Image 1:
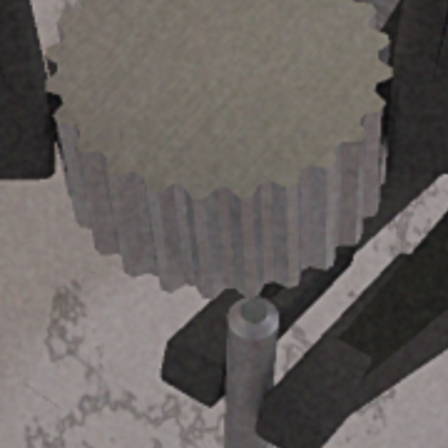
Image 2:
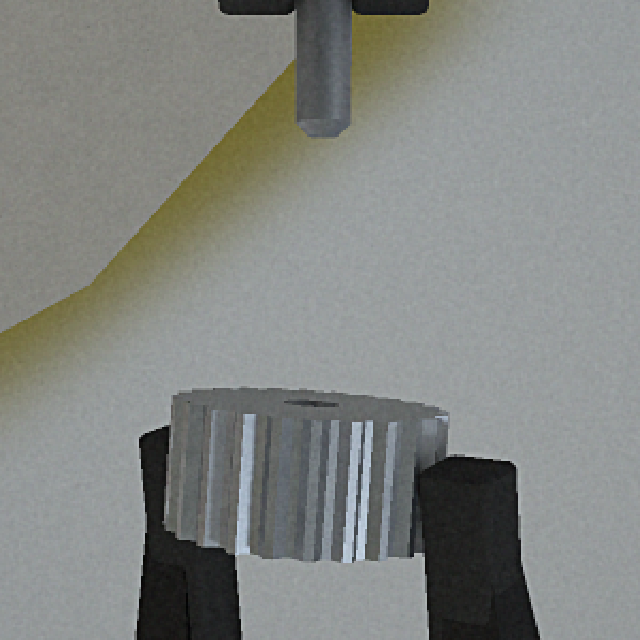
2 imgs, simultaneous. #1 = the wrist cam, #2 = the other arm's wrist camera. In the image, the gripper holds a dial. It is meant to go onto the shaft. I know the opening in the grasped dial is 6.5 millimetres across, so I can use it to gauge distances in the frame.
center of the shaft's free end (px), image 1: [254, 311]
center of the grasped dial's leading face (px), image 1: [226, 169]
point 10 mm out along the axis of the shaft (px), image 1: [257, 261]
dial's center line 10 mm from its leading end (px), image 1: [220, 97]
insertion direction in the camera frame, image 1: [-0.07, 0.44, 0.89]
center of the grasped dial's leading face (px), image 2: [311, 403]
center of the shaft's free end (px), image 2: [323, 136]
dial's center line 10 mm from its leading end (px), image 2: [305, 490]
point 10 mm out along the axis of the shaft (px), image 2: [323, 227]
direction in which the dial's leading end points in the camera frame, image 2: [0.07, -1.00, -0.03]
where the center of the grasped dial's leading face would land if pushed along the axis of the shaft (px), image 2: [311, 141]
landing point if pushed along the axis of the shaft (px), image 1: [221, 335]
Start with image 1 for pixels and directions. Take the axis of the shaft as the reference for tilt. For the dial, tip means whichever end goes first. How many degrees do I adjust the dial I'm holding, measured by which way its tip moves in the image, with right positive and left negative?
-4°
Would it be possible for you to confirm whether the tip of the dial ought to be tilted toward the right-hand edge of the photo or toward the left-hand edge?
It ought to be tilted toward the left-hand edge.
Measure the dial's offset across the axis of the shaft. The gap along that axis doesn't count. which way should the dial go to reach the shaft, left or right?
right
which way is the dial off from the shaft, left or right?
left
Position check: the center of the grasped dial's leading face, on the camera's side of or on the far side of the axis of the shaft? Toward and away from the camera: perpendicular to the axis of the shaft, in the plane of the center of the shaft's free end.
camera's side
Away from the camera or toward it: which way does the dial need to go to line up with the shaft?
away
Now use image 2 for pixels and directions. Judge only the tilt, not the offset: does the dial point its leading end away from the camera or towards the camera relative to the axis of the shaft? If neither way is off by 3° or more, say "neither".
neither
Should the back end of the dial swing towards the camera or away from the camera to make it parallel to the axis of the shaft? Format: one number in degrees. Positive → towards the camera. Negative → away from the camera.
1
